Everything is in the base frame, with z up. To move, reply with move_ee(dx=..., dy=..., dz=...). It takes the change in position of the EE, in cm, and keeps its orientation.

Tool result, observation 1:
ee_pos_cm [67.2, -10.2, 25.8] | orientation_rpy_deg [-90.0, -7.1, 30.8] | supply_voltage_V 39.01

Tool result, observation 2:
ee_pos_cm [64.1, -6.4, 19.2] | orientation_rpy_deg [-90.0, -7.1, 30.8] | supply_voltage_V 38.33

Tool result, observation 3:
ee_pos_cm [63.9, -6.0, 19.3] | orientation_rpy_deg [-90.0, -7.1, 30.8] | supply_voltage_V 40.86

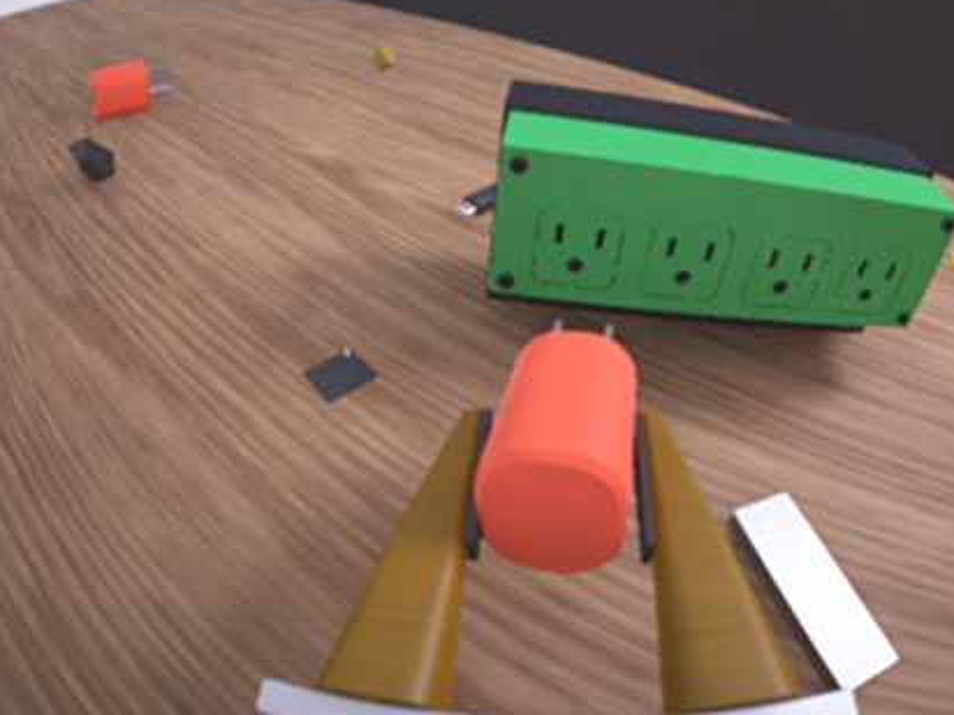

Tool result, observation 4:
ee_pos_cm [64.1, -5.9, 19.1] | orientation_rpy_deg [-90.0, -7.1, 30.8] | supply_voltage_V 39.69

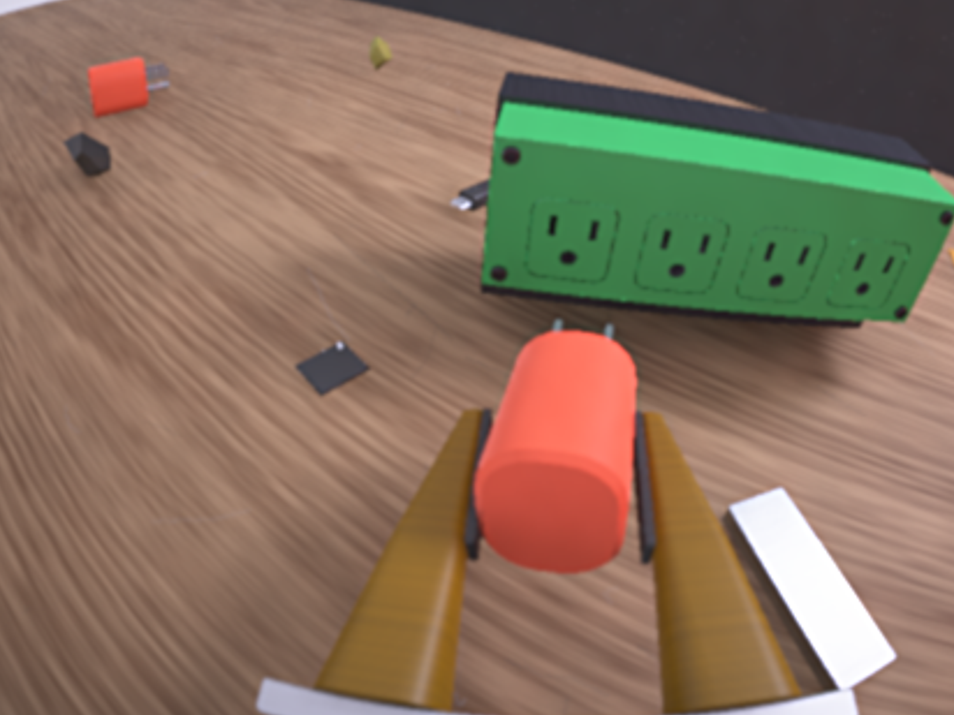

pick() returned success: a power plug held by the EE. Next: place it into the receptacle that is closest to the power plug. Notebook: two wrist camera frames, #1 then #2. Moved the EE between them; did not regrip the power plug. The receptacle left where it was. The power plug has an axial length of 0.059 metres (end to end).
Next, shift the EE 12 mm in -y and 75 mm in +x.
move_ee(dx=7.5, dy=-1.2, dz=0.0)
